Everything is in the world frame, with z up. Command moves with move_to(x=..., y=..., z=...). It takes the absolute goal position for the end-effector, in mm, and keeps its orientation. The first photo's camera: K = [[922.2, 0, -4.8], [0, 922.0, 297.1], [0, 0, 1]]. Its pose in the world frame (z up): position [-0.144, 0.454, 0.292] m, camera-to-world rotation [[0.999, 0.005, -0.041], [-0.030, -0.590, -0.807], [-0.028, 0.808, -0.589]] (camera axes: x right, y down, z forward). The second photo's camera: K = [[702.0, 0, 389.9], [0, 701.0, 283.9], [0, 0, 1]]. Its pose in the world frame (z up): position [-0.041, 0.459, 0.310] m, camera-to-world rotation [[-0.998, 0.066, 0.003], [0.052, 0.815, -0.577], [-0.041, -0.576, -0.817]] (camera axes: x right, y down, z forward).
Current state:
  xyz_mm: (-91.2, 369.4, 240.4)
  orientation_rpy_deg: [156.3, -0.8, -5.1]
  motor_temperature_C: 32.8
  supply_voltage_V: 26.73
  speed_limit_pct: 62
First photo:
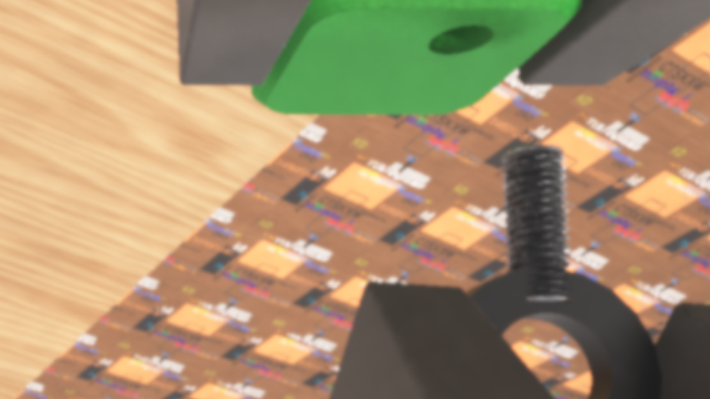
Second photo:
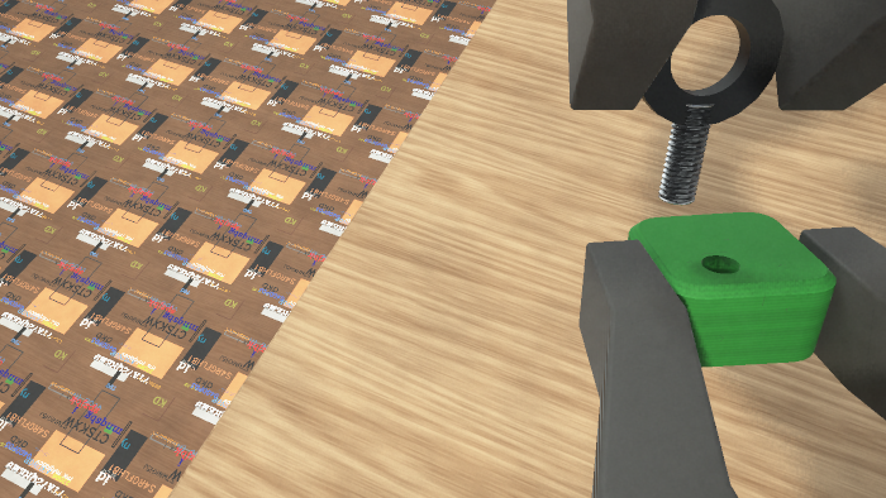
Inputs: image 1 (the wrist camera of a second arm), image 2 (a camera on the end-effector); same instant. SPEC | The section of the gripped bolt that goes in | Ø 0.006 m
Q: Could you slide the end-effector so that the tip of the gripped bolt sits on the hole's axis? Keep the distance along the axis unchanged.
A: move_to(x=-99.4, y=372.8, z=241.9)
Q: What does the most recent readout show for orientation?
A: [156.3, -0.8, -5.1]
